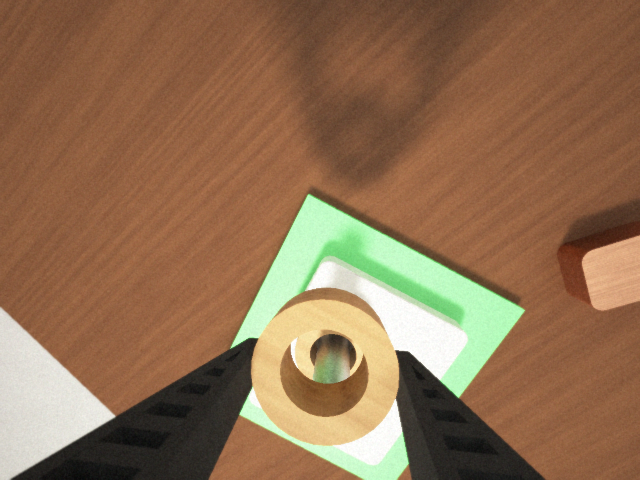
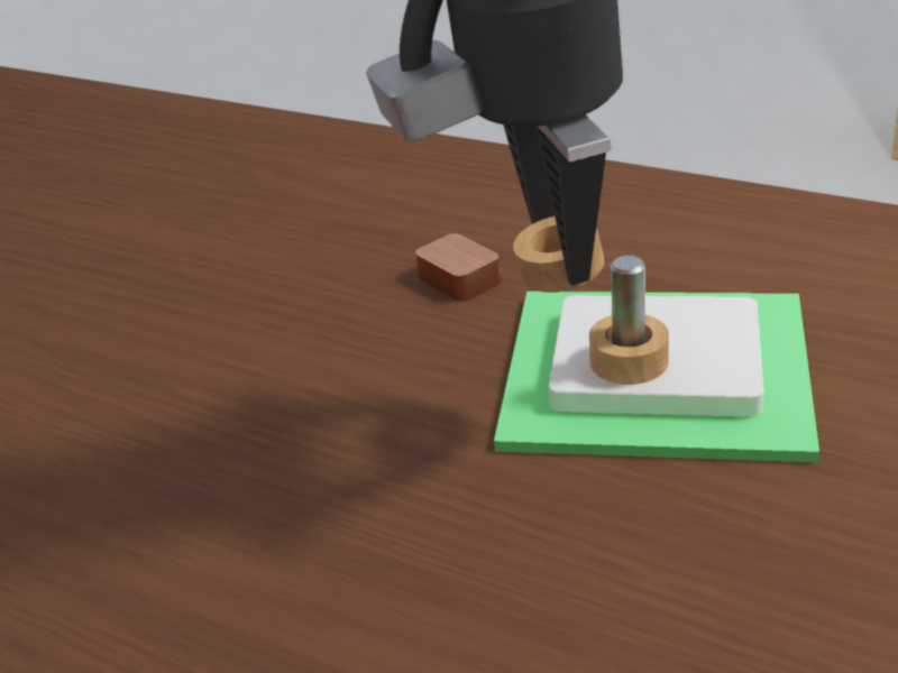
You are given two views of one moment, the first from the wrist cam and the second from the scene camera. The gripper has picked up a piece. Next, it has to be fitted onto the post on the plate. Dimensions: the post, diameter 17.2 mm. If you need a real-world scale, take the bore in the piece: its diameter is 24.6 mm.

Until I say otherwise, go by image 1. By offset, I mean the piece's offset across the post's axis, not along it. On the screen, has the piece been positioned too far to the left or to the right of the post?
It has been positioned too far to the left.
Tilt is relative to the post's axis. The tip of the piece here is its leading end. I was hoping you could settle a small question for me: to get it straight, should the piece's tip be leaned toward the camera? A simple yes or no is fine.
Yes
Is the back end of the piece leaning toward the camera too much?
Yes
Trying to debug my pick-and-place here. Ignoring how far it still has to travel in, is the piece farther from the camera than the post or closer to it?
Closer
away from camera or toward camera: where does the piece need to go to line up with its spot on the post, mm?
away from camera, 34.4 mm
